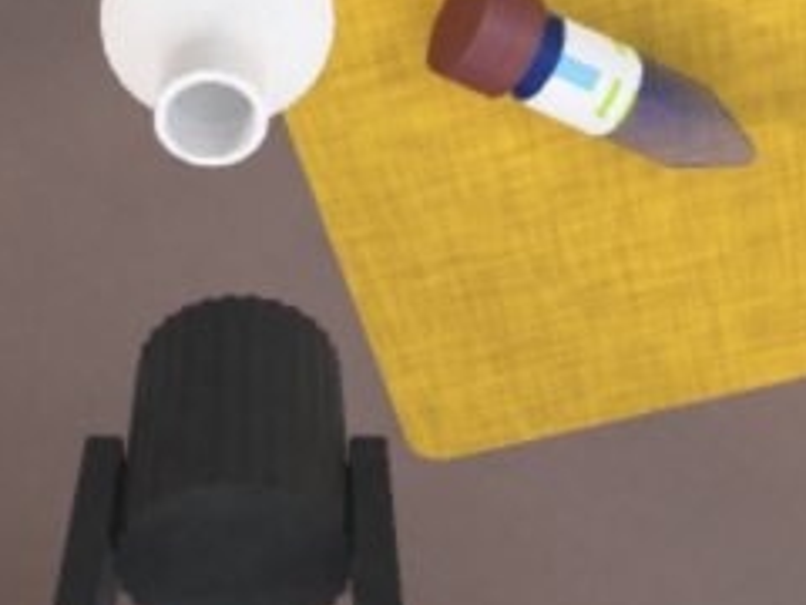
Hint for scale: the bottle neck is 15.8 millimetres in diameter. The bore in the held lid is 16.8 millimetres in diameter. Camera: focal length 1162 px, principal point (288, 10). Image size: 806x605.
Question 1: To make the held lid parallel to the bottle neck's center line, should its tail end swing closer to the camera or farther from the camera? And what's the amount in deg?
0 degrees
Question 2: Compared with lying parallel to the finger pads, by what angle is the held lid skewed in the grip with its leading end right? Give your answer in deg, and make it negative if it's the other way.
-1
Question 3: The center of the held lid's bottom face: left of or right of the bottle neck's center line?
right
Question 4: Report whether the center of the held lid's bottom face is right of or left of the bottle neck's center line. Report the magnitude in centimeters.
right, 0.47 cm
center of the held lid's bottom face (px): (239, 371)
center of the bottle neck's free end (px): (210, 120)
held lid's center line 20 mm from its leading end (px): (235, 545)
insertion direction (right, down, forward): [-0.02, -0.48, 0.88]
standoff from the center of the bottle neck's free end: 4.74 cm
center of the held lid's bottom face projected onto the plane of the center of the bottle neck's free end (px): (245, 112)
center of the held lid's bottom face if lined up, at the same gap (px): (192, 381)
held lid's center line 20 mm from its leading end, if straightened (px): (235, 545)
